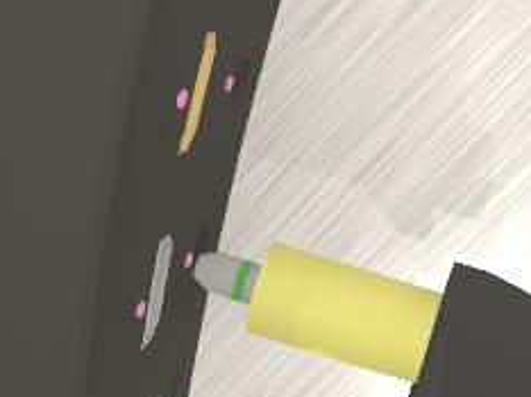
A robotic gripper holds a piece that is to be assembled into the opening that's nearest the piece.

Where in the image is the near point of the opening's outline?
(196, 244)

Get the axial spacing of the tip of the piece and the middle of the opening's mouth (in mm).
0.2

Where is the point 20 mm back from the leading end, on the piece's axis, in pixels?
(322, 306)

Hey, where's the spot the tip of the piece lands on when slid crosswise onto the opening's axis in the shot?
(202, 246)

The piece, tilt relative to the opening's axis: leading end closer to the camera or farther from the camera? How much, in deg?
0°

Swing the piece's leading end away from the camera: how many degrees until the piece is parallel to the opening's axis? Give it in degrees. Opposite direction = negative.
0

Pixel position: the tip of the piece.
(198, 266)

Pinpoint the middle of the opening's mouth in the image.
(201, 246)

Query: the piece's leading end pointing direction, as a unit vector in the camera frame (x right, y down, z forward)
[-0.95, -0.30, -0.07]

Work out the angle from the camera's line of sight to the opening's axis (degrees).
77

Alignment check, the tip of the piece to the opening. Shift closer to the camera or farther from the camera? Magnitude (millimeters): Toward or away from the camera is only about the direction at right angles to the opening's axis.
1.5 mm closer

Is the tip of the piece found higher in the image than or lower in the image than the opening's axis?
Lower

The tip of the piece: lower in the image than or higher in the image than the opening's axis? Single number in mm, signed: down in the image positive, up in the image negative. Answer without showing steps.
3.0

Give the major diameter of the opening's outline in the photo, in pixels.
44

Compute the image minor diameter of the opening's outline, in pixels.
10

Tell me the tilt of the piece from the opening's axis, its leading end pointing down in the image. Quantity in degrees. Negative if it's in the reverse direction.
0
